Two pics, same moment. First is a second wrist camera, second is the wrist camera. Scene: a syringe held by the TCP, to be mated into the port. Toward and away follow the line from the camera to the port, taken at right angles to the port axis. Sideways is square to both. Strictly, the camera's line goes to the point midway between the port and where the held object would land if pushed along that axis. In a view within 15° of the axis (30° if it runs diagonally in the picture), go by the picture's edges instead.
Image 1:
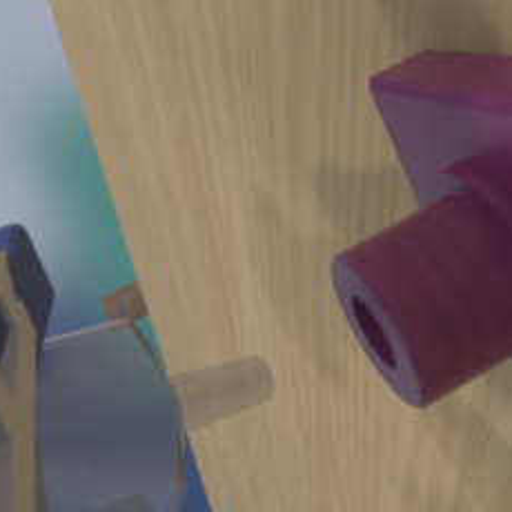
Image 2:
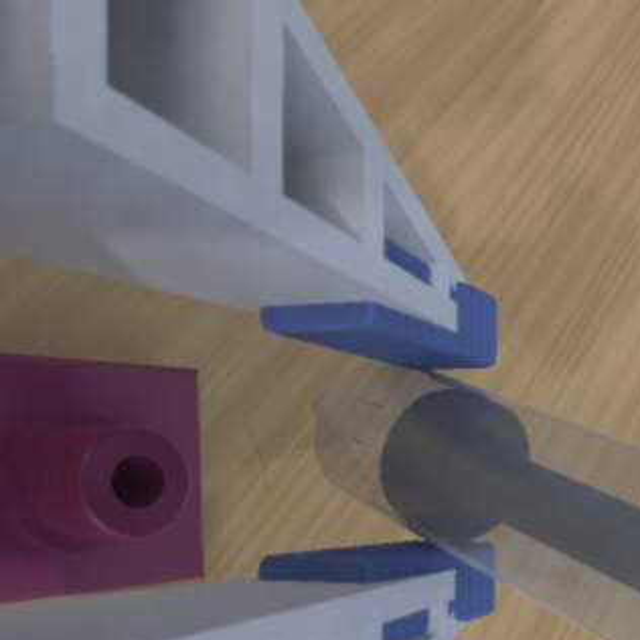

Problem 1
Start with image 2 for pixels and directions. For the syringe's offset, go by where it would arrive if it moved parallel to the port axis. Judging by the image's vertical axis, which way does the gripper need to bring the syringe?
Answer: Down

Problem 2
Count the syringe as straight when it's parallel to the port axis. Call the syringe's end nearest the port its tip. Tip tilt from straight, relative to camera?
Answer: 12.2° away from the camera.

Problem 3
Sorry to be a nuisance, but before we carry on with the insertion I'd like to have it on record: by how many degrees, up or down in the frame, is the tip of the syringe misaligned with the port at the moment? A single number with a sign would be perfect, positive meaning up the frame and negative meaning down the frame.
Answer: +16.0°

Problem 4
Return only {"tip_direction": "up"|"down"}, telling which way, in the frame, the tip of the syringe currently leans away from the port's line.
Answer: {"tip_direction": "up"}

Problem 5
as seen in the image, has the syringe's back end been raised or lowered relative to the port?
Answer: it's been lowered.

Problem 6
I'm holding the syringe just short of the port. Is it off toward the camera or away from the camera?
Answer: It's off away from the camera.

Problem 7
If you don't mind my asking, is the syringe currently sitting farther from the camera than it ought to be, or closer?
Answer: farther
